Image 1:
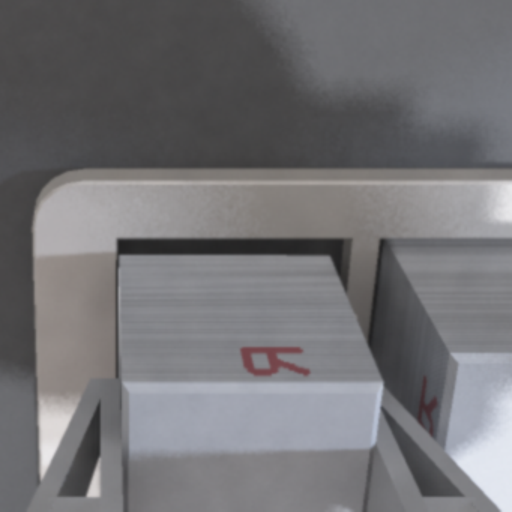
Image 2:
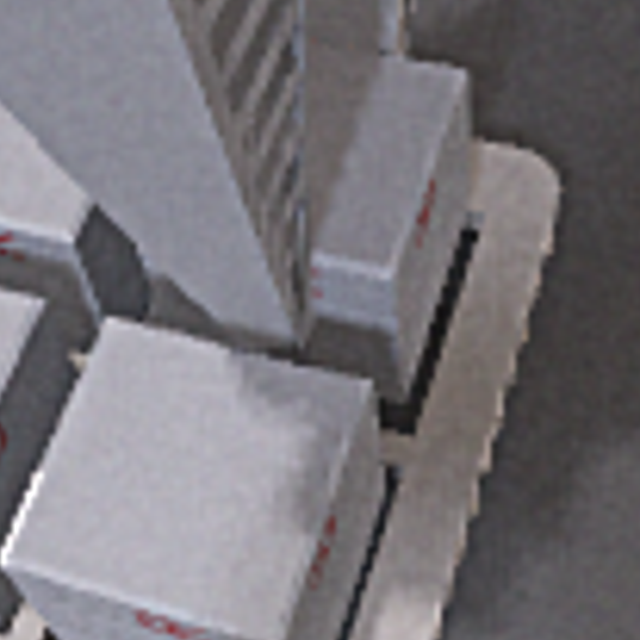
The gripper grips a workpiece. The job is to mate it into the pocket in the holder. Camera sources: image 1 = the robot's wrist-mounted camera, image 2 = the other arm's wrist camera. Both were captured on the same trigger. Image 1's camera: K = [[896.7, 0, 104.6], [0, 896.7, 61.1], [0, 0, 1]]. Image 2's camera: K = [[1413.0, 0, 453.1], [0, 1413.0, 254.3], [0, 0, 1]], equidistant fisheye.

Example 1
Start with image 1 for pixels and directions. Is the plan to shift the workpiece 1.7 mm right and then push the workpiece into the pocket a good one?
Yes. It's already straight, so go ahead.

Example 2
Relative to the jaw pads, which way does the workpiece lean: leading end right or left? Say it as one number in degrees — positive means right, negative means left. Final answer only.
0.2
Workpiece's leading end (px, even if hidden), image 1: (218, 339)
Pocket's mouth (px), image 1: (228, 336)
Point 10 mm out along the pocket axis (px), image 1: (237, 378)
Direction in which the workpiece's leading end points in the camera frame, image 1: [0.00, -0.34, 0.94]
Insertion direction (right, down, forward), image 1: [0.00, -0.34, 0.94]
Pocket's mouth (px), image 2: (322, 290)
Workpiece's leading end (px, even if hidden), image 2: (324, 279)
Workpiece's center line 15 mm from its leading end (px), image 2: (313, 215)
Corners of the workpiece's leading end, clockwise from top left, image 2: (257, 172), (460, 215), (399, 399), (182, 346)
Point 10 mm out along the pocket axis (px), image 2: (316, 249)
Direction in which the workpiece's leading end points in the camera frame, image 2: [0.01, 0.57, 0.82]
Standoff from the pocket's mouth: 0.2 mm
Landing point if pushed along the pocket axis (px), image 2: (324, 280)
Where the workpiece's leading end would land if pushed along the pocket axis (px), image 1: (218, 338)
